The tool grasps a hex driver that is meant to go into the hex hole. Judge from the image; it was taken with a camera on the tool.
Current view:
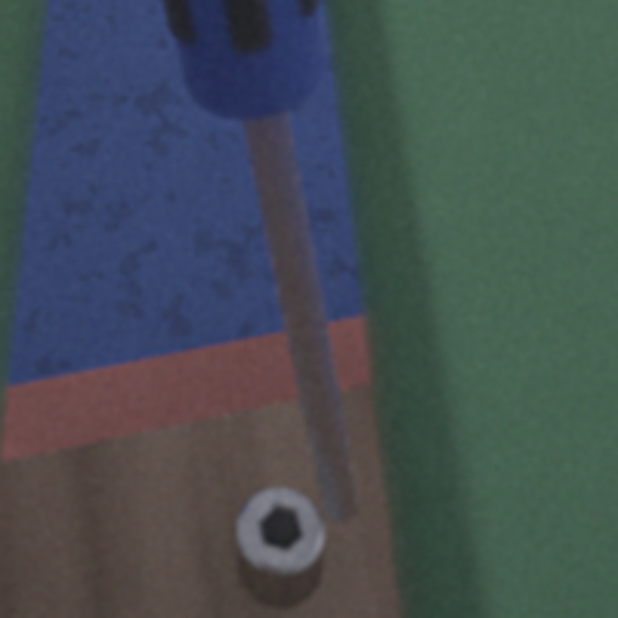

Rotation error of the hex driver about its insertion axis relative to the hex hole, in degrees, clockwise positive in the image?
+10.7
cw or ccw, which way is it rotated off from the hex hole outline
cw
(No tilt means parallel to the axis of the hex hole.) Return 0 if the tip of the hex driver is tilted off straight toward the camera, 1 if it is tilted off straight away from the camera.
1
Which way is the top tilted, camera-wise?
Toward the camera.
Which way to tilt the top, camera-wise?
Away from the camera.
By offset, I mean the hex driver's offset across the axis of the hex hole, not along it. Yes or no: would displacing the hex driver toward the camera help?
Yes
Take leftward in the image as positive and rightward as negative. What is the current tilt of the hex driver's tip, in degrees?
-8.4°
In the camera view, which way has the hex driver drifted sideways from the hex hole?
To the right
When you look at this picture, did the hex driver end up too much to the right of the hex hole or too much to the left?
right
